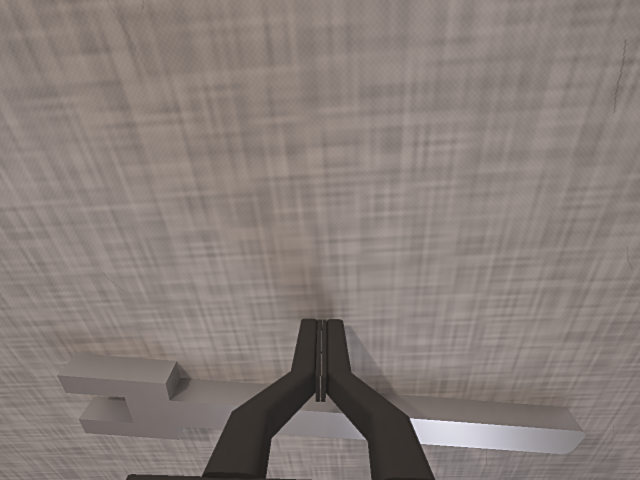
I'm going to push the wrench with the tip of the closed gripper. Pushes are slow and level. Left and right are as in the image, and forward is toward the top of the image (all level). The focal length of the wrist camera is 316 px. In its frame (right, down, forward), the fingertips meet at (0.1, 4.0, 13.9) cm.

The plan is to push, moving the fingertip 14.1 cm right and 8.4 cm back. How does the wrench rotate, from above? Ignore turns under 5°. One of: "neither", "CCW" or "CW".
CW
